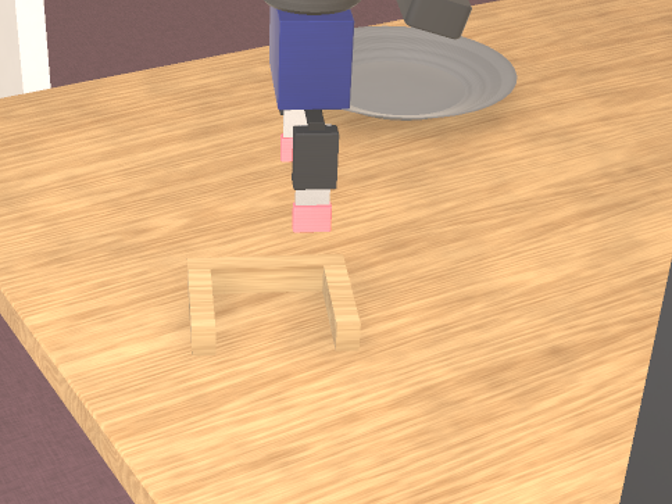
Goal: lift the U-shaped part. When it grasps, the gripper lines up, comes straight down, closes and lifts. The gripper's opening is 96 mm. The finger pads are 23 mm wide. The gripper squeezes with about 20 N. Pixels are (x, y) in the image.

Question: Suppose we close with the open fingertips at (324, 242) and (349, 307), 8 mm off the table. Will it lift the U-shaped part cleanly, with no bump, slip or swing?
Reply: No
